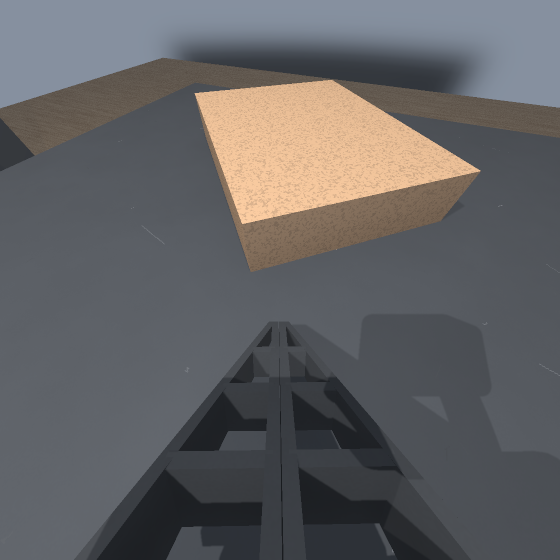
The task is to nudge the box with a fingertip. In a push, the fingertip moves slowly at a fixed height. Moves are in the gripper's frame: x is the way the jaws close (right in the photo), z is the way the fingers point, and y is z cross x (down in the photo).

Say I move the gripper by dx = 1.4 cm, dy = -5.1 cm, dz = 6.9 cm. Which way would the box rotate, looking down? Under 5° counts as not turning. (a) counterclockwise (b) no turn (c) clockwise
b
